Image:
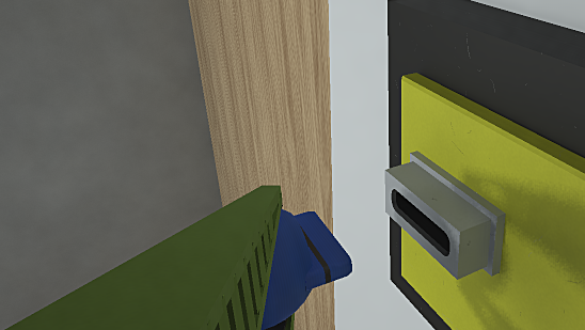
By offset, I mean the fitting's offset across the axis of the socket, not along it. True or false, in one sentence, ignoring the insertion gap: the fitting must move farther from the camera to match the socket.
False, it must not move farther from the camera.
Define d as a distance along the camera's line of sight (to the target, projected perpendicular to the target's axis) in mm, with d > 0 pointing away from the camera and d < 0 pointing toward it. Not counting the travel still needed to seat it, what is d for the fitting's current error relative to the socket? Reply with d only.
2.9
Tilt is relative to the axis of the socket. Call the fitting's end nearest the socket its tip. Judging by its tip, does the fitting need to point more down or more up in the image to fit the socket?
up
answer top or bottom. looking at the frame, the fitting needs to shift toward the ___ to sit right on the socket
bottom
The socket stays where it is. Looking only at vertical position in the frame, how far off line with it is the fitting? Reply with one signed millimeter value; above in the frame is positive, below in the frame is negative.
+3.1 mm
